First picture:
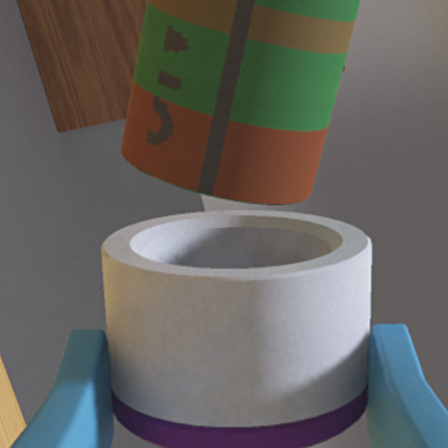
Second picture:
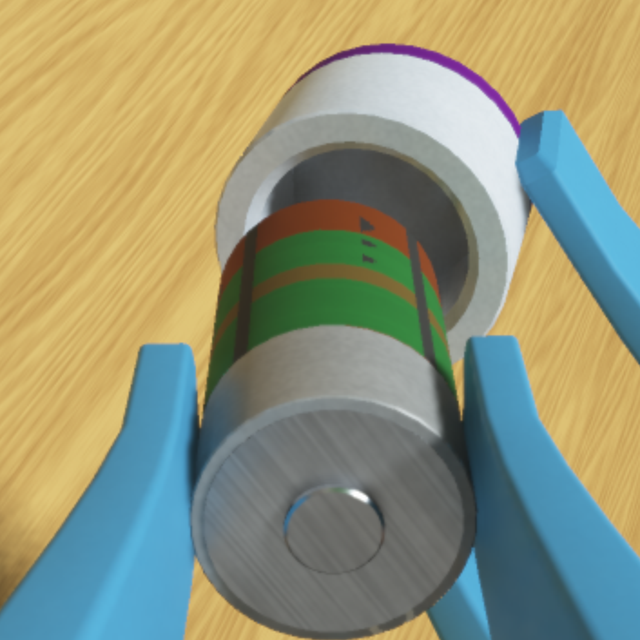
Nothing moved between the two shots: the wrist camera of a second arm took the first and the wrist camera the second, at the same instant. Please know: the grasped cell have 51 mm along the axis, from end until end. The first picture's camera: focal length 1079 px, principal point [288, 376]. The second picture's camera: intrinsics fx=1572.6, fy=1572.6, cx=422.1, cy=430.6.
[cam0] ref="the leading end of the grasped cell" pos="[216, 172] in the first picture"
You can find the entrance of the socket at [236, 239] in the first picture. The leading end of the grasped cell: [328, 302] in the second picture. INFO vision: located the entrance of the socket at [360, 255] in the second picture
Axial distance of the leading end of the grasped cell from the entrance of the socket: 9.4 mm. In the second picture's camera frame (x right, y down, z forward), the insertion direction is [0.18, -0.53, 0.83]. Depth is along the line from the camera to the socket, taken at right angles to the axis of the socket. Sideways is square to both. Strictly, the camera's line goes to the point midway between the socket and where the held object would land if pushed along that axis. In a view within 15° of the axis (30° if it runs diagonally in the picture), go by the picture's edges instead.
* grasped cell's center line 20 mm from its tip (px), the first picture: [249, 21]
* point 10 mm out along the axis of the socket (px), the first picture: [235, 167]
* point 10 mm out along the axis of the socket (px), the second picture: [342, 292]
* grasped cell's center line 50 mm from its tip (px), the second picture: [334, 525]
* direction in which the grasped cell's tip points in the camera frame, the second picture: [-0.06, -0.47, 0.88]
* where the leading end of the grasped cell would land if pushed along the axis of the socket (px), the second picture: [346, 267]
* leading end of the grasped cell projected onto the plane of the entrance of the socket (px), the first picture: [218, 241]

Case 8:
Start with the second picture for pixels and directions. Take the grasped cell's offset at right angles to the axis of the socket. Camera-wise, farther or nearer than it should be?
Farther

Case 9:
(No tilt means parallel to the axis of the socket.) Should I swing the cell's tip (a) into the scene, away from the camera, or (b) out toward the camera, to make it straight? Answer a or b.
b

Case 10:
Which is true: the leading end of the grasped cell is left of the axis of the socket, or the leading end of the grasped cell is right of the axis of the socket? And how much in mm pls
left, 0.9 mm

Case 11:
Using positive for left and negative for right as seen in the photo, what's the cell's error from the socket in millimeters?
+0.9 mm

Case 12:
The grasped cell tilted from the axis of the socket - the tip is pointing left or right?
left

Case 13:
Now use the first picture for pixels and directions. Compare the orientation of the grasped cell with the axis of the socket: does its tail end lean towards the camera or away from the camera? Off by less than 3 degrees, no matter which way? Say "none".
towards
